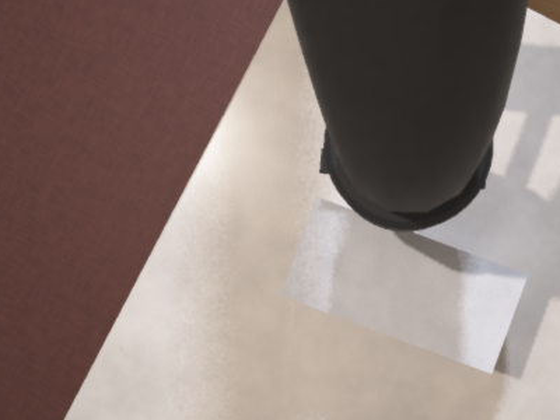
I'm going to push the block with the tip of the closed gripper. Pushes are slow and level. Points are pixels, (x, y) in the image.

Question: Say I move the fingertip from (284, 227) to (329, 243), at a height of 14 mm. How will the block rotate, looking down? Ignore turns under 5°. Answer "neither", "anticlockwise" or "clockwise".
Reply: neither
